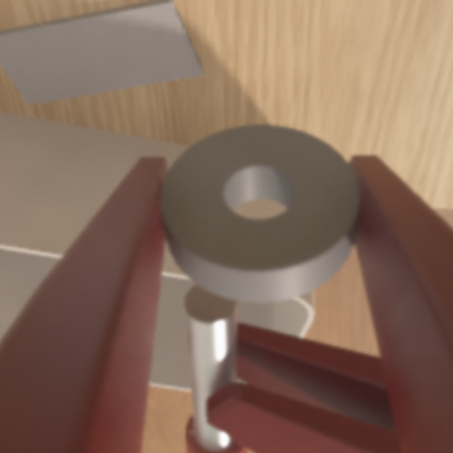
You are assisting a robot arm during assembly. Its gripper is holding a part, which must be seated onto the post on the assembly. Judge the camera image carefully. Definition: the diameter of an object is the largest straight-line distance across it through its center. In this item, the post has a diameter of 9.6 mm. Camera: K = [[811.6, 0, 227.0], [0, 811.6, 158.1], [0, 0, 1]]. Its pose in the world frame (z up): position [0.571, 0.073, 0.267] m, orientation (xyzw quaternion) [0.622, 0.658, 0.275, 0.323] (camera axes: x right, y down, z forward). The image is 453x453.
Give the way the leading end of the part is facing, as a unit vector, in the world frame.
[0.99, 0.07, 0.08]

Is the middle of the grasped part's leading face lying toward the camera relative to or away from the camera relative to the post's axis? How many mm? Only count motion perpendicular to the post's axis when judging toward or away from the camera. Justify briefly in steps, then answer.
Leading end at (260, 224), post at (210, 301)
Gap along the axis ≈ 25.1 mm
Pushed straight on, it lands at (258, 319)
Its miss has a component of 17.8 px toward the camera
Scale that way ≈ 4.61 px/mm
Offset = 17.8 / 4.61 = 3.9 mm
=> 3.9 mm toward

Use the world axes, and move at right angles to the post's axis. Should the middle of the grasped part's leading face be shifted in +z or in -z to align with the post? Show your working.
Move right ≈ -8.6 mm, along [-0.03, 1.00, -0.09]
Move away from the camera ≈ 3.9 mm, along [0.11, -0.08, -0.99]
z: -8.6 × -0.09 + 3.9 × -0.99 = -3.1 mm
=> -z

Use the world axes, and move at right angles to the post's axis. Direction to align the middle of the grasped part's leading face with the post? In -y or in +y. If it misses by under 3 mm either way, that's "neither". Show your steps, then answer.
Move right ≈ -8.6 mm, along [-0.03, 1.00, -0.09]
Move away from the camera ≈ 3.9 mm, along [0.11, -0.08, -0.99]
y: -8.6 × 1.0 + 3.9 × -0.08 = -8.9 mm
=> -y

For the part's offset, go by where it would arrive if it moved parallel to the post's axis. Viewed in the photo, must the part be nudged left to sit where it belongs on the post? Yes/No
Yes

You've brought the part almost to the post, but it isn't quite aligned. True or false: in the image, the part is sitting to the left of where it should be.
False

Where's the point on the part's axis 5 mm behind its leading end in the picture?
(259, 203)

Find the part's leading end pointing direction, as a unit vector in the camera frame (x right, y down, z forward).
[0.05, 0.70, 0.71]

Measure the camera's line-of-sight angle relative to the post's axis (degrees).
36

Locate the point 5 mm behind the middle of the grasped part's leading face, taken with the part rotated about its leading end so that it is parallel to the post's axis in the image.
(260, 202)
